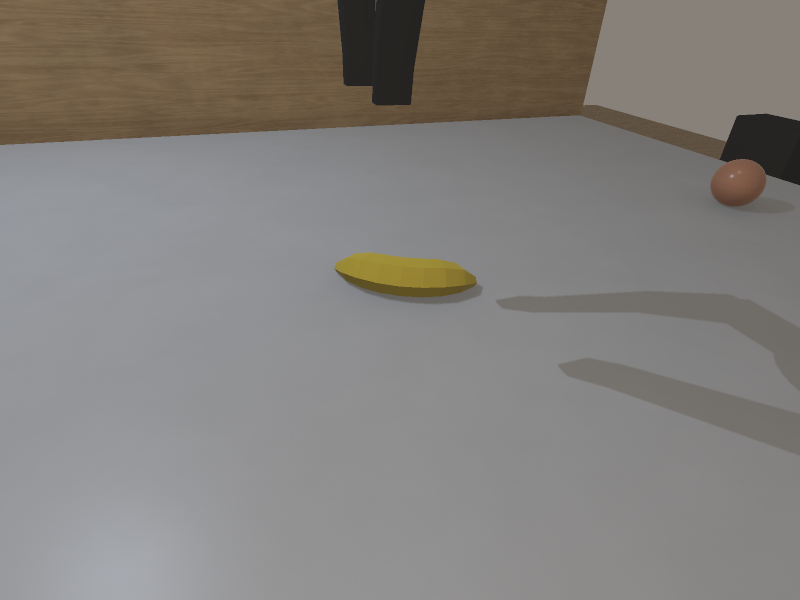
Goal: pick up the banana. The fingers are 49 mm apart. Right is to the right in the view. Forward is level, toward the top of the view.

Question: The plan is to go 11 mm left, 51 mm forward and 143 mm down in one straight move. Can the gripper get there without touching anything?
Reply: No.
